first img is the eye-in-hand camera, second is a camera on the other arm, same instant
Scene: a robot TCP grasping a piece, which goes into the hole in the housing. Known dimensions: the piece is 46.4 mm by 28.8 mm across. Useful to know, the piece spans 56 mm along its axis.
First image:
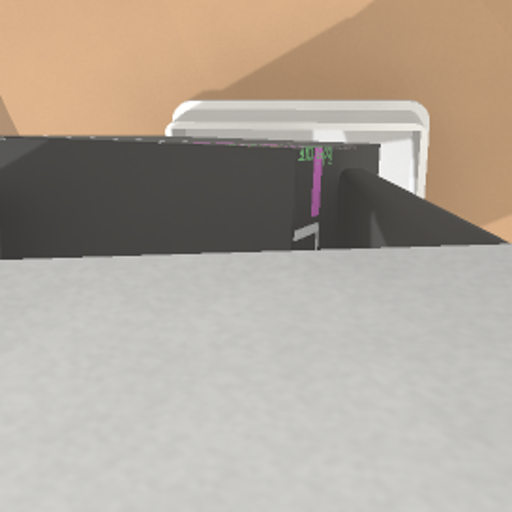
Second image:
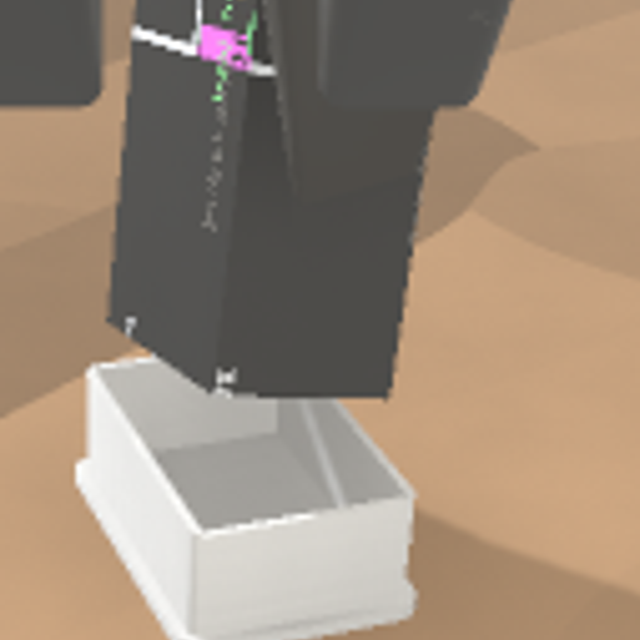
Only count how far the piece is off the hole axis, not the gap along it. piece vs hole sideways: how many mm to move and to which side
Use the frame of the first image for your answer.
5.9 mm, right
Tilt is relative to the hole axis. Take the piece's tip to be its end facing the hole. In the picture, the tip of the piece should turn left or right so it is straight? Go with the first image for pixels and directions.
left
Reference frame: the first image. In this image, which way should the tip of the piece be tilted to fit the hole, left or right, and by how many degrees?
Left, 15.2 degrees
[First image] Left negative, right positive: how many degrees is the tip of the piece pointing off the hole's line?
15.2°
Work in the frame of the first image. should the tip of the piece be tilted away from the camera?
no
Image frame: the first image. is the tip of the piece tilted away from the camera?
yes
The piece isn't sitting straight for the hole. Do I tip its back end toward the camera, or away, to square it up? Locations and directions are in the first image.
Away
